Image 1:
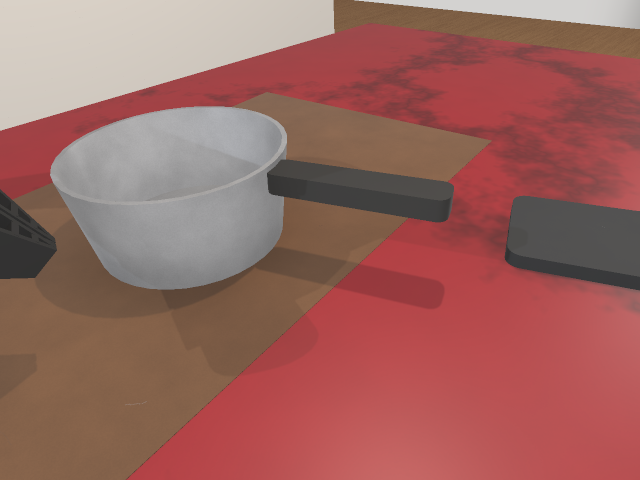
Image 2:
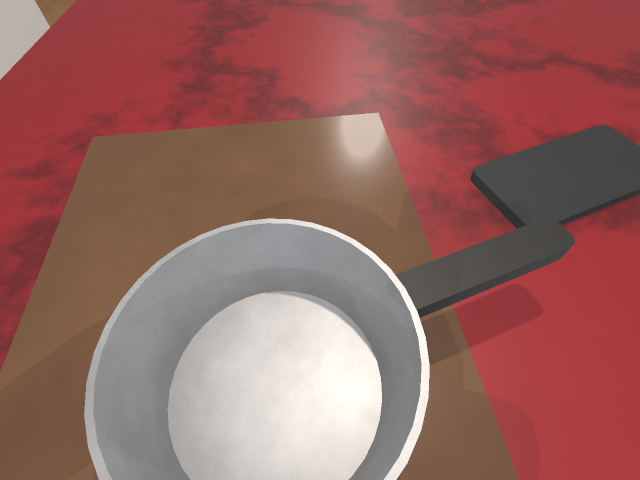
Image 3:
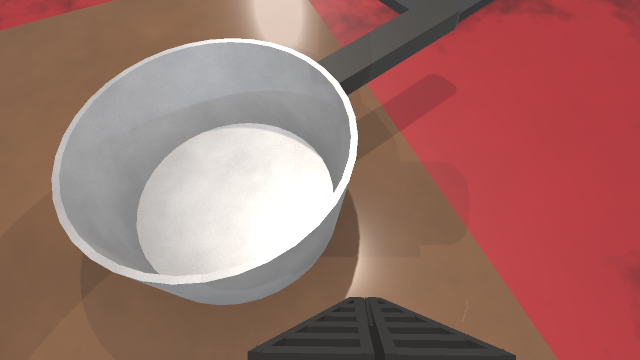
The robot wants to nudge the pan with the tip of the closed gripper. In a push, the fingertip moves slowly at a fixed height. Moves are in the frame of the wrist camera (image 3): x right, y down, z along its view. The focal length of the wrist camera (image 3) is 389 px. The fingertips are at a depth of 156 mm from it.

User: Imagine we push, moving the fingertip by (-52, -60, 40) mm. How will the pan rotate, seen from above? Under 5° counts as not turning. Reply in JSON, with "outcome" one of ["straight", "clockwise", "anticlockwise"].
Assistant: {"outcome": "straight"}
